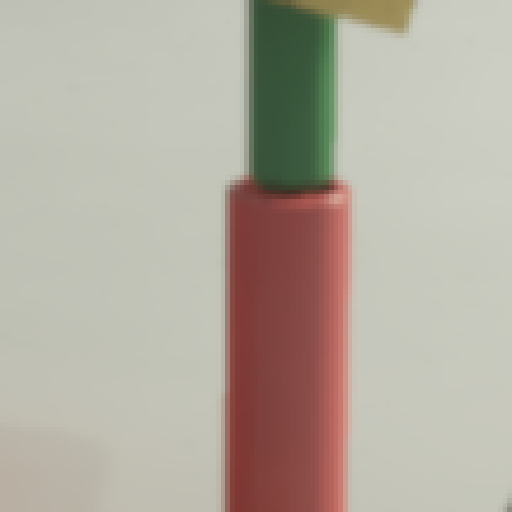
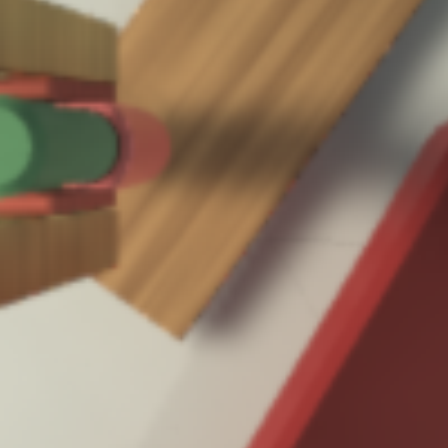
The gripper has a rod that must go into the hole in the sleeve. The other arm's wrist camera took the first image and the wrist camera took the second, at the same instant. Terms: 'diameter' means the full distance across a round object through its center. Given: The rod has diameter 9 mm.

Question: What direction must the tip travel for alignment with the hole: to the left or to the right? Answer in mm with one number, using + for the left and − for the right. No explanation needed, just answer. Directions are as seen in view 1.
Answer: 0
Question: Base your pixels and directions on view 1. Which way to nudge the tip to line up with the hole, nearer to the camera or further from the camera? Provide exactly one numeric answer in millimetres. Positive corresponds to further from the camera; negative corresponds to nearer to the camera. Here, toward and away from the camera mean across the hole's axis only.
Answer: 0
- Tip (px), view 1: (290, 184)
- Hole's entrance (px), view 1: (289, 186)
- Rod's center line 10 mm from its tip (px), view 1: (292, 85)
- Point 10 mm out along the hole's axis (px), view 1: (290, 86)
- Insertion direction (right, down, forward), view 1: [-0.02, 0.97, 0.23]
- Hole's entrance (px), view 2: (83, 146)
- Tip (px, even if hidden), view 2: (82, 145)
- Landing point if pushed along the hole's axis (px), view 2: (82, 145)
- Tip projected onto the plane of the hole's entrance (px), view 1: (290, 186)
